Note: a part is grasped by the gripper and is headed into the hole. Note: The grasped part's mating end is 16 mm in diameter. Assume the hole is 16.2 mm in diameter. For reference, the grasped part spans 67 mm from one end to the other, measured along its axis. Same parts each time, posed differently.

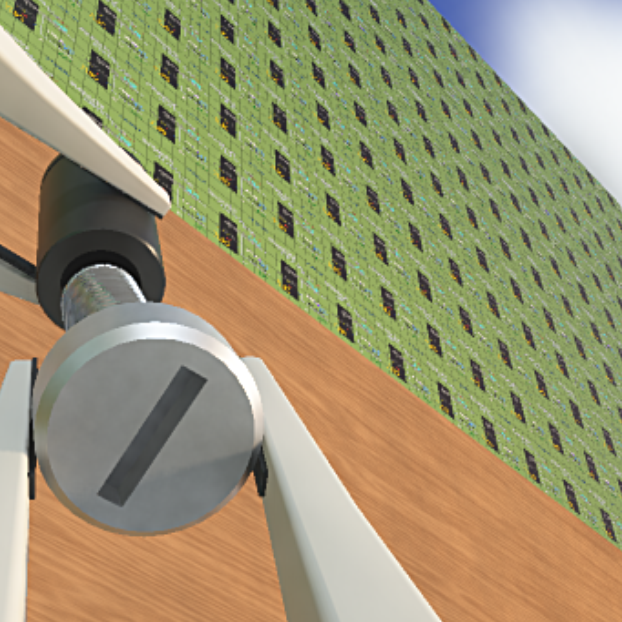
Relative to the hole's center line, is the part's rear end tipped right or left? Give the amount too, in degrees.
right, 5°
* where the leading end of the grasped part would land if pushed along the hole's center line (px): (100,285)
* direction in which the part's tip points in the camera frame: [-0.07, -0.30, 0.95]

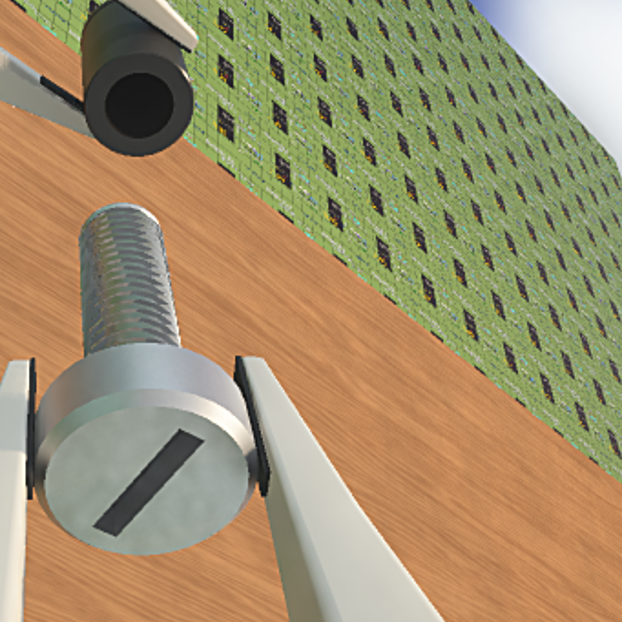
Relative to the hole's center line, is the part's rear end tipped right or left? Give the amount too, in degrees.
0°
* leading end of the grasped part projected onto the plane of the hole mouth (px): (108,116)
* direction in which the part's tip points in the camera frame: [-0.01, -0.58, 0.81]

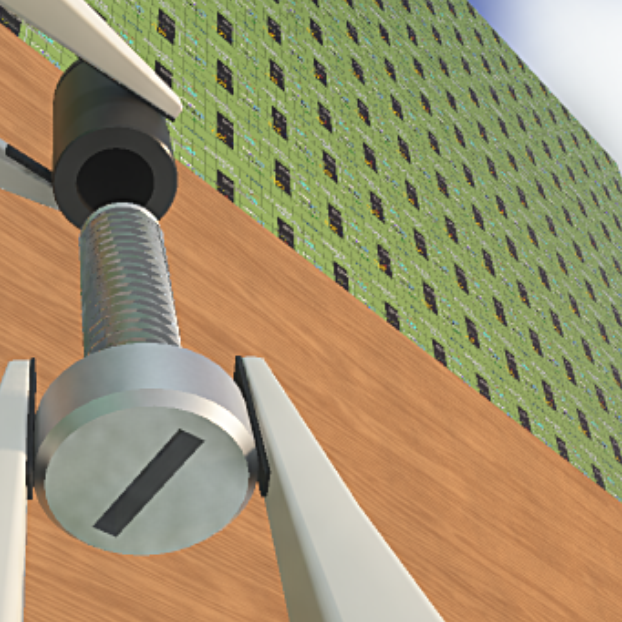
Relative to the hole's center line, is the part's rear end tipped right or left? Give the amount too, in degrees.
0°
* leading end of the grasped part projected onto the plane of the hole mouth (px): (115,184)
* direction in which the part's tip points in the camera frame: [-0.01, -0.58, 0.81]

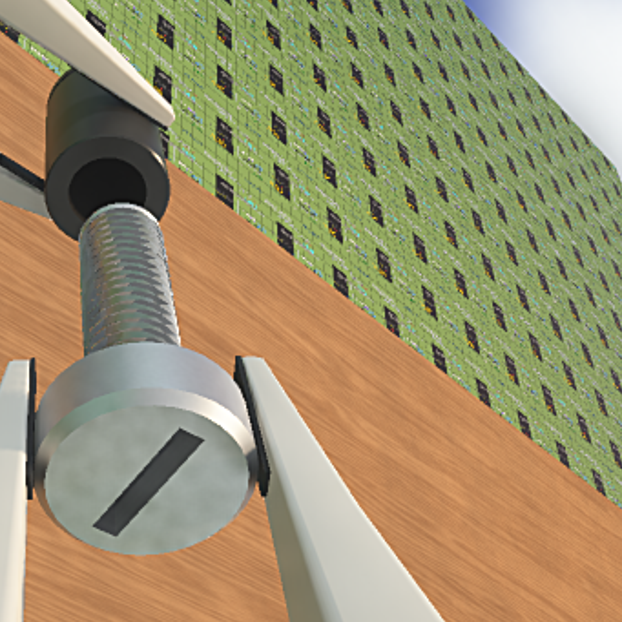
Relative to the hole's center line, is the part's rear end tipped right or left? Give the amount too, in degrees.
0°
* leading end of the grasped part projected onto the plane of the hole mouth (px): (115,189)
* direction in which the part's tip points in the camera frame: [-0.01, -0.58, 0.81]

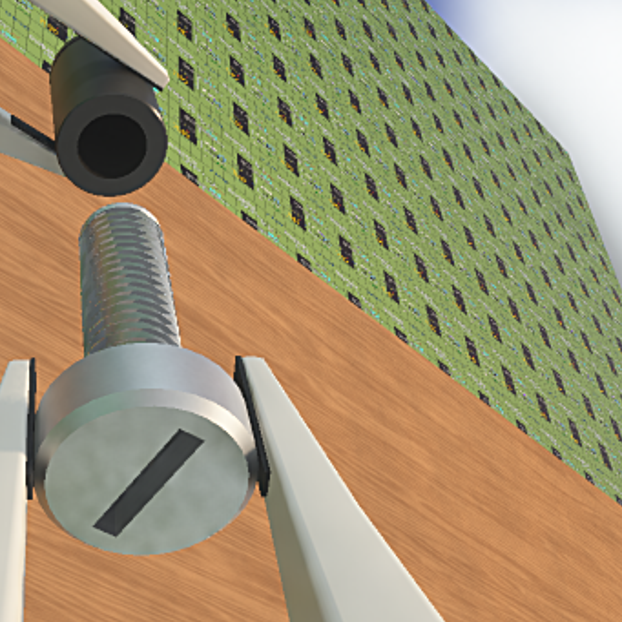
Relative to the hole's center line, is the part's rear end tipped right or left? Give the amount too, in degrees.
left, 2°
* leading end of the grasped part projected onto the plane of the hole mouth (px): (100,131)
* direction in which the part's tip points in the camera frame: [-0.01, -0.58, 0.81]

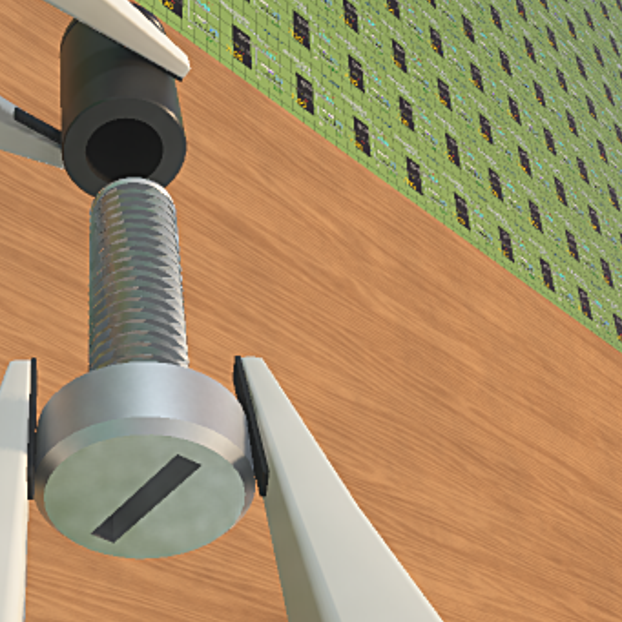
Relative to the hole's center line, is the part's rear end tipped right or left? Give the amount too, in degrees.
left, 2°
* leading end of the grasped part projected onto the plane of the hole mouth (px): (124,132)
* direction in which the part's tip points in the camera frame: [0.02, -0.69, 0.73]

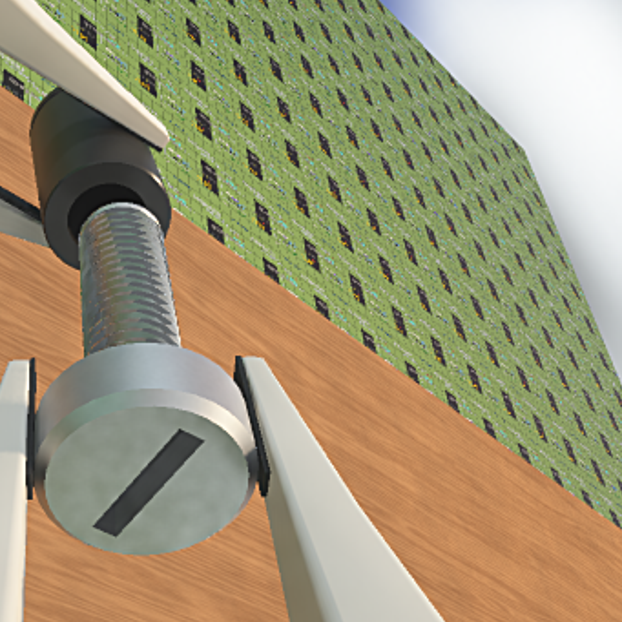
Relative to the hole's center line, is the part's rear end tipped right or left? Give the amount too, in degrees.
left, 5°
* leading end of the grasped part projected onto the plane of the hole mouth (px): (112,206)
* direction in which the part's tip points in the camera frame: [-0.01, -0.58, 0.81]
